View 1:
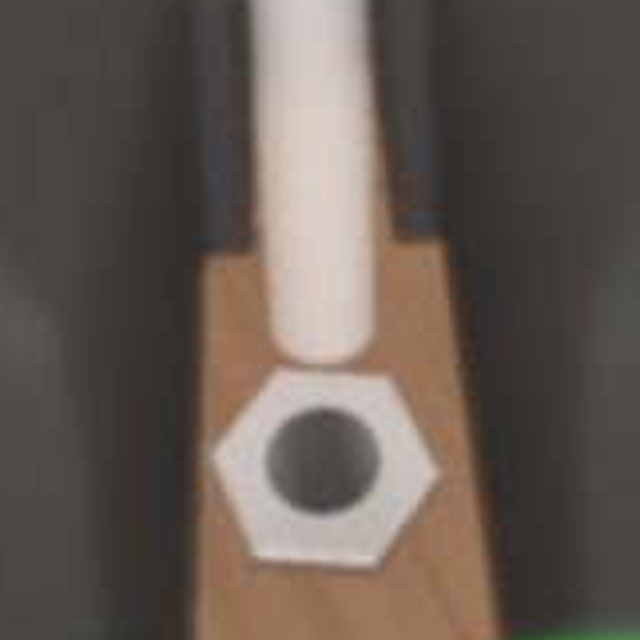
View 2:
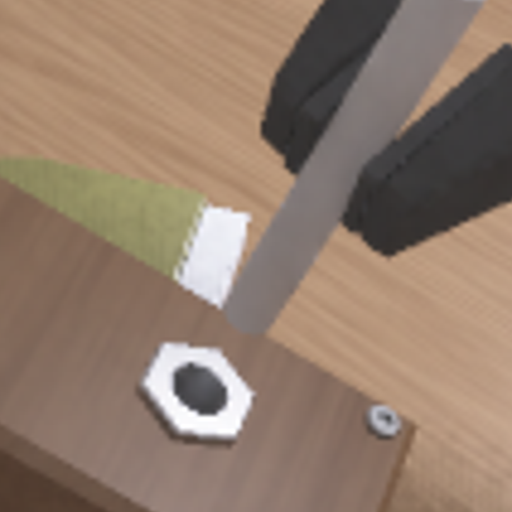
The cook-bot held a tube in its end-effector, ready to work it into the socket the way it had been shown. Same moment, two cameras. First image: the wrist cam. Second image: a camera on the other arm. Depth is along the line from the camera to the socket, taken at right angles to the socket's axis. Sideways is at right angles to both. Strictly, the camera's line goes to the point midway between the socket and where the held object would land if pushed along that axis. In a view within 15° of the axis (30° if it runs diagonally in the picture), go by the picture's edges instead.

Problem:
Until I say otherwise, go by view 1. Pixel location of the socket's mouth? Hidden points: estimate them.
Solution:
x=323, y=459

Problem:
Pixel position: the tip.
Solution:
x=322, y=320

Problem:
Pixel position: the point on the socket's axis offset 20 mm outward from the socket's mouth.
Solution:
x=312, y=297

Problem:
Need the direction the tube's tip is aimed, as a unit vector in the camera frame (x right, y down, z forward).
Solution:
[0.01, 0.79, 0.61]

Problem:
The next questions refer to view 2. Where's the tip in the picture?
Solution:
x=249, y=311

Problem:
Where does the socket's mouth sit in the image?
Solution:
x=199, y=389

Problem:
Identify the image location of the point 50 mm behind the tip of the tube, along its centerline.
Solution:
x=435, y=14

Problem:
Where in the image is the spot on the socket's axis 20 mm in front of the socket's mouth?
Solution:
x=271, y=290

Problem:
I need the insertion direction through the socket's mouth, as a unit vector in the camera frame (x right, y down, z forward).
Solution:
[-0.37, 0.48, 0.80]

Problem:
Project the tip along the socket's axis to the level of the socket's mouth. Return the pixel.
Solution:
x=193, y=388

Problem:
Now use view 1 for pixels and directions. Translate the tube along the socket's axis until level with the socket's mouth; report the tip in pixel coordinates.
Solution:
x=330, y=448

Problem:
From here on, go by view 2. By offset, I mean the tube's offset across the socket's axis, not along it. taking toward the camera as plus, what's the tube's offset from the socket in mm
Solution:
+0.7 mm

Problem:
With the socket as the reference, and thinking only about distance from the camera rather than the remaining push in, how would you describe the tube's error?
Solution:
Closer to the camera than the target

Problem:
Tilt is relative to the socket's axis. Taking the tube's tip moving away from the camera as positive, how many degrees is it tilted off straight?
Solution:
7.3°
